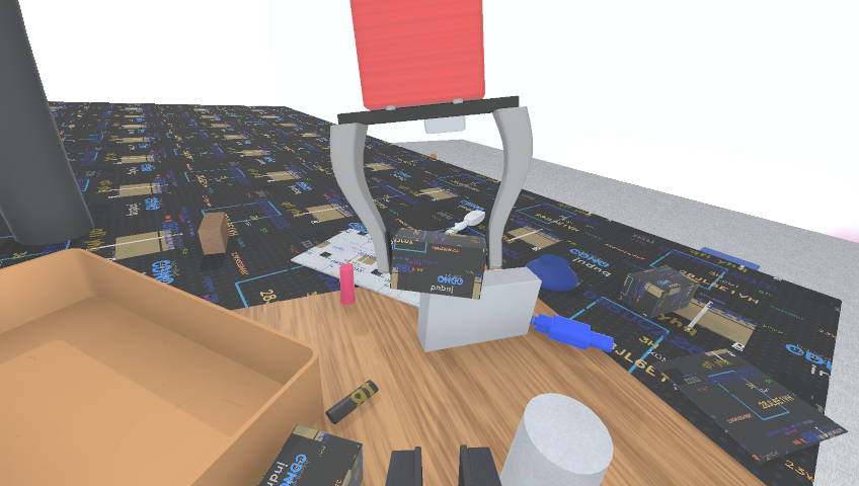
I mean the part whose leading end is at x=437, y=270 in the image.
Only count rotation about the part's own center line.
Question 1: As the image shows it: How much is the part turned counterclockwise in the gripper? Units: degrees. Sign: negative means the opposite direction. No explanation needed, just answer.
-10
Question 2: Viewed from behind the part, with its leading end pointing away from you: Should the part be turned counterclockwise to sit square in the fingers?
no
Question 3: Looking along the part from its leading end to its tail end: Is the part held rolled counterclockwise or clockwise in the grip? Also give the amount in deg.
clockwise, 10°
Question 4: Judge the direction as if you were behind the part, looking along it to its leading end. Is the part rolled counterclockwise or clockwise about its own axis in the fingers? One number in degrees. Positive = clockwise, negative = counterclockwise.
-10
